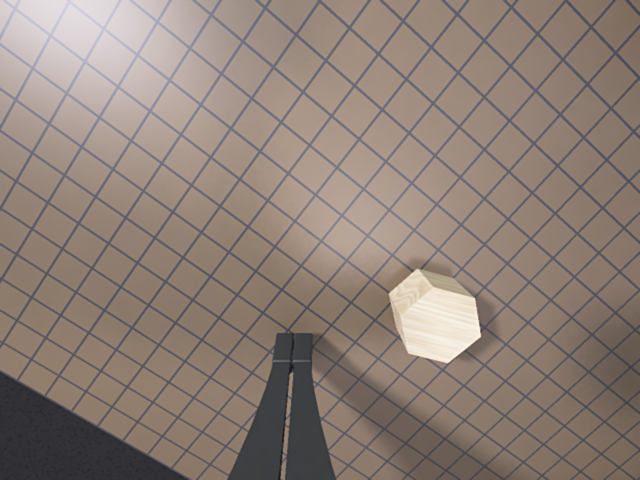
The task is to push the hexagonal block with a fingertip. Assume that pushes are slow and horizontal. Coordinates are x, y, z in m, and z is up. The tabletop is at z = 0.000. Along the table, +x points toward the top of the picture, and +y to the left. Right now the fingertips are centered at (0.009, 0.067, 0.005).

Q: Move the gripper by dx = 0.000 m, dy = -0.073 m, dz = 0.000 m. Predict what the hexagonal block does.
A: It slides, and turns counterclockwise by about 45° (seen from above).

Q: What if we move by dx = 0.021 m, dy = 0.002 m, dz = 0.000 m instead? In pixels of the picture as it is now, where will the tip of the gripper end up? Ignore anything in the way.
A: (289, 299)

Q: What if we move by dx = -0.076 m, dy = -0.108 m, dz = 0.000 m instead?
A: (493, 460)

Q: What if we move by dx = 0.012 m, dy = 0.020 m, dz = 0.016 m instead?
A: (247, 332)
